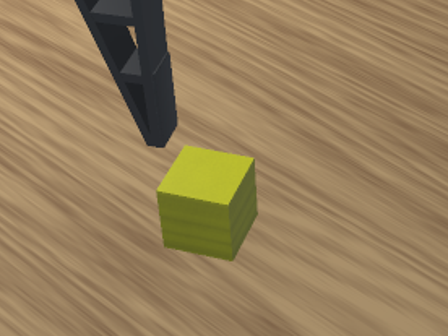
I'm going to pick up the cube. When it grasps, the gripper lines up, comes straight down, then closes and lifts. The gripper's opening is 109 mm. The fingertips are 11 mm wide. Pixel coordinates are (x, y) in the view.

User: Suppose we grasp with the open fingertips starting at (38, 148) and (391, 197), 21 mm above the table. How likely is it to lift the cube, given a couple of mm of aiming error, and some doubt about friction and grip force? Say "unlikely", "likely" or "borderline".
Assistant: borderline
